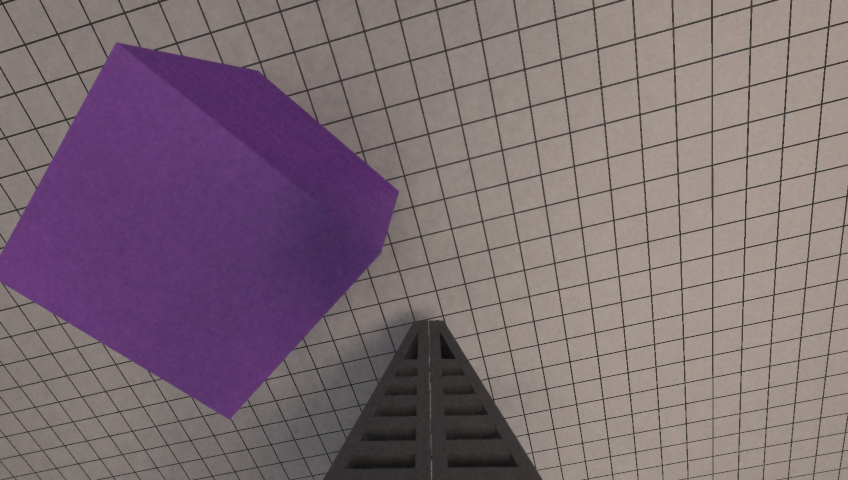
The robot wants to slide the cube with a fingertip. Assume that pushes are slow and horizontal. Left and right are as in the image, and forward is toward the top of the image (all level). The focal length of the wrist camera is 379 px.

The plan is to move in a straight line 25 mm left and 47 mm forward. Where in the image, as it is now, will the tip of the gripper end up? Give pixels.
(341, 197)

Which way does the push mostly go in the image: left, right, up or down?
up

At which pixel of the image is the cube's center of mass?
(245, 222)

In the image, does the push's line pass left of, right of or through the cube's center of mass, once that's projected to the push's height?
Right of it

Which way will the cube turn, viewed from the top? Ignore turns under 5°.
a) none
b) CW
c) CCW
c
